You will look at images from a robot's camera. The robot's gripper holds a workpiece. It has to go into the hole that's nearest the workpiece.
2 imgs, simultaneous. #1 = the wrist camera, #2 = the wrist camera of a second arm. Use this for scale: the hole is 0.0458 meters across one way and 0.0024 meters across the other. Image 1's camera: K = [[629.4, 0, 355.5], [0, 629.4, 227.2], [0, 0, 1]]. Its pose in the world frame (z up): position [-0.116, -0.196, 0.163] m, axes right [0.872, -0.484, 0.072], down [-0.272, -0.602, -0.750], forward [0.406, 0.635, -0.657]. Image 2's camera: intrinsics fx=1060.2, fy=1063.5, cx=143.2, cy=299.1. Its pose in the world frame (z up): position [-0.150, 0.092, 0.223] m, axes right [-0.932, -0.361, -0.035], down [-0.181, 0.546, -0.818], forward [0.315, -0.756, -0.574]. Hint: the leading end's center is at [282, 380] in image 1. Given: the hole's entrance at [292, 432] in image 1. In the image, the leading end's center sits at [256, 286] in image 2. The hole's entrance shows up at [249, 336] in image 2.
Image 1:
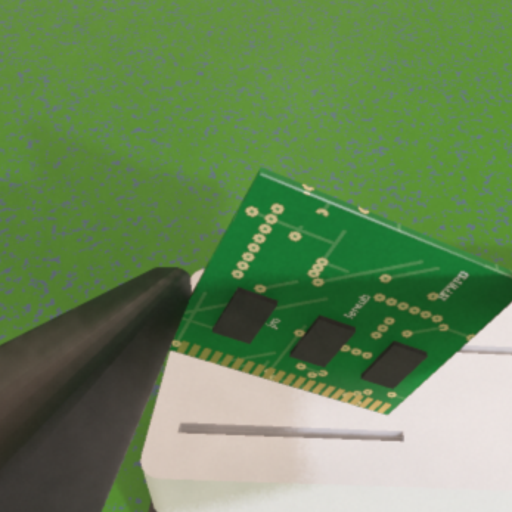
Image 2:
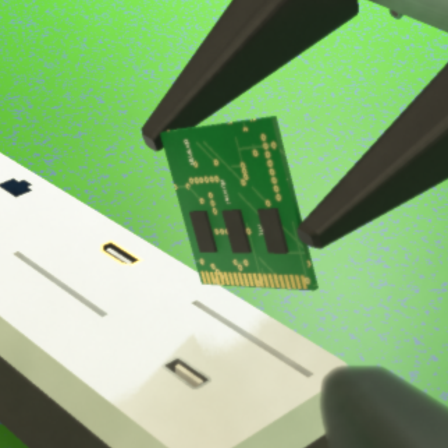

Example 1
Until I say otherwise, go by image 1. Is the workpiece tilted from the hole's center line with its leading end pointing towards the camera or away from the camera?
away
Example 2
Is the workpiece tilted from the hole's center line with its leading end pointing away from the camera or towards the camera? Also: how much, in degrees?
away, 4.1 deg
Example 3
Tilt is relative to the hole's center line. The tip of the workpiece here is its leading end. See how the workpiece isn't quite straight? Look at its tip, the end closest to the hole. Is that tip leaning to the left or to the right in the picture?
Left
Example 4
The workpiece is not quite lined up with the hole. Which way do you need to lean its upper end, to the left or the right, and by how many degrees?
To the left, 24.1°
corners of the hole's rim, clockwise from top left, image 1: [180, 422], [403, 431], [404, 441], [177, 433]
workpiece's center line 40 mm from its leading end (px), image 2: [217, 139]
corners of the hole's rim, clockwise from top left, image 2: [190, 303], [196, 299], [314, 374], [308, 377]
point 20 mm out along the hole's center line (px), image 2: [251, 276]
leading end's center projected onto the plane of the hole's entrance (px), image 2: [254, 339]
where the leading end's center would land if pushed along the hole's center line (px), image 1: [282, 431]
